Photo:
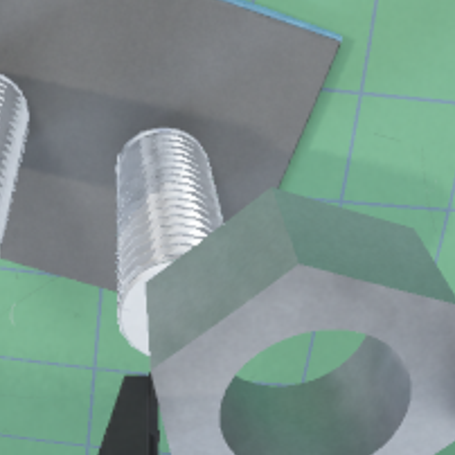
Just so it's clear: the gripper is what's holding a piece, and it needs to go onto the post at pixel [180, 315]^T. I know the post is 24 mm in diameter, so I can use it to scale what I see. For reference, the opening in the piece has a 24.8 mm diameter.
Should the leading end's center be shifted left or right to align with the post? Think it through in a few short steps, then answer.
Leading end at (290, 319), post at (180, 315)
Gap along the axis ≈ 32.9 mm
Pushed straight on, it lands at (257, 215)
Its miss has a component of 96.1 px right
Scale that way ≈ 5.54 px/mm
Offset = 96.1 / 5.54 = 17.3 mm
Answer: Left

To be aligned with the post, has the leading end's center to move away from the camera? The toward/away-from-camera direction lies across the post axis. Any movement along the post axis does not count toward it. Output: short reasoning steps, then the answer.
Leading end at (290, 319), post at (180, 315)
Gap along the axis ≈ 32.9 mm
Pushed straight on, it lands at (257, 215)
Its miss has a component of 82.6 px towards the camera
Scale that way ≈ 4.67 px/mm
Offset = 82.6 / 4.67 = 17.7 mm
Answer: Yes
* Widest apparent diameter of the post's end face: 117 px
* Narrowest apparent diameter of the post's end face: 95 px
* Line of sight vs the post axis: 34°
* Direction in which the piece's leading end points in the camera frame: [-0.03, -0.31, 0.95]
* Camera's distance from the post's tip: 17.1 cm
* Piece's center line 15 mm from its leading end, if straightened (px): (309, 382)
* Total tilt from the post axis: 0°
